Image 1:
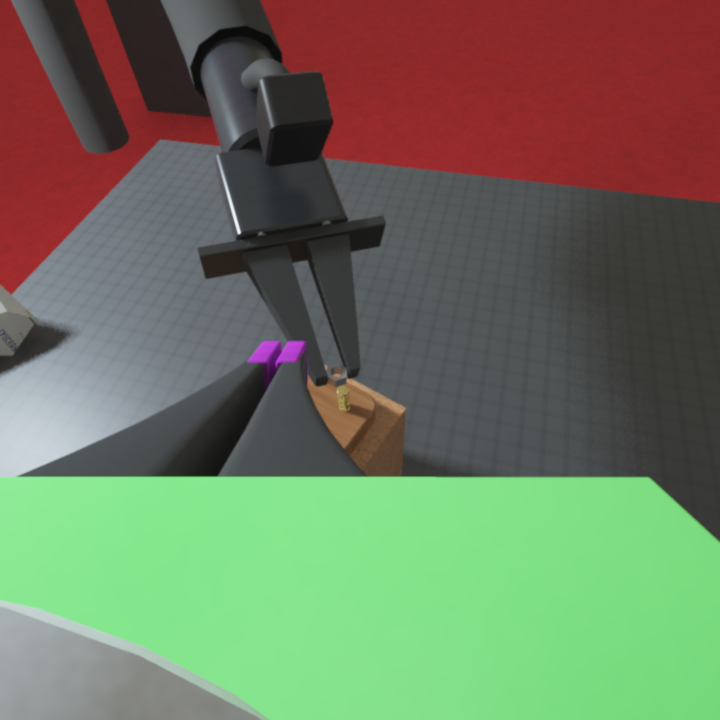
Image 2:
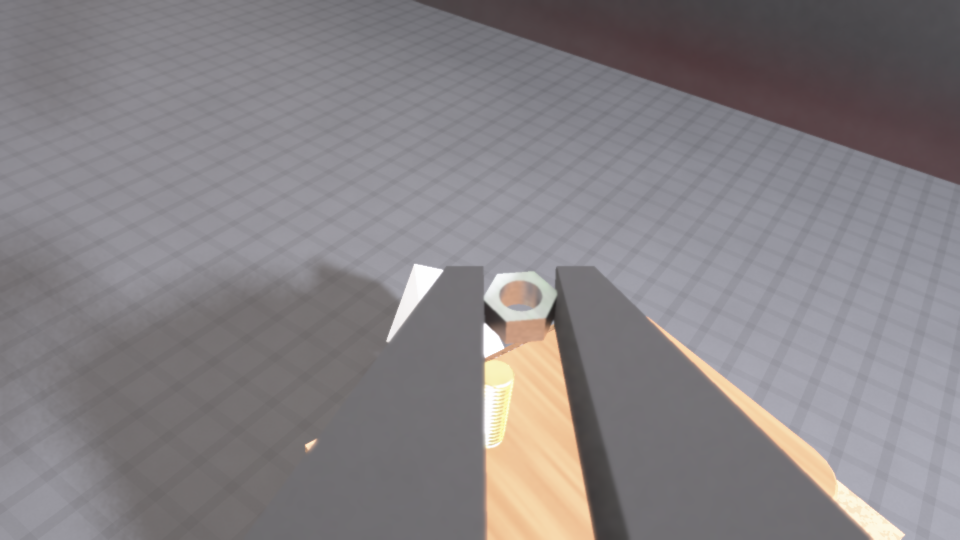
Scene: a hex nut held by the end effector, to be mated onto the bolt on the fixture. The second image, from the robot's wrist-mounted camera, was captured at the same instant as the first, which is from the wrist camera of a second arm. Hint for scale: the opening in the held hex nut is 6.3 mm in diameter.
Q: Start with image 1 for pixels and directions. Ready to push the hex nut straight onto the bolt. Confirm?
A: Not yet. Tilt the hex nut's rear end 4.2° to the left and 5.3° toward the viewer, pivoting on its lower end. Shift the hex nut 2.1 mm to the right and 1.0 mm away from the viewer. Then slide it straight on.
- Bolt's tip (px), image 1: [342, 390]
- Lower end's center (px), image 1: [336, 379]
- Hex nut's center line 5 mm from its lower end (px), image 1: [336, 372]
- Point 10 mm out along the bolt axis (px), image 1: [341, 378]
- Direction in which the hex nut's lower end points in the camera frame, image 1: [-0.02, 0.68, 0.73]
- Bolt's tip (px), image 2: [496, 372]
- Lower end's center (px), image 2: [519, 319]
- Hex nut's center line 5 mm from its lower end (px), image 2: [520, 295]
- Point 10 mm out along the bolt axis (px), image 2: [503, 327]
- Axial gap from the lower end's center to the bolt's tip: 11.4 mm
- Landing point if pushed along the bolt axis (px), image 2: [510, 371]
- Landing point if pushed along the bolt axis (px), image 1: [338, 392]
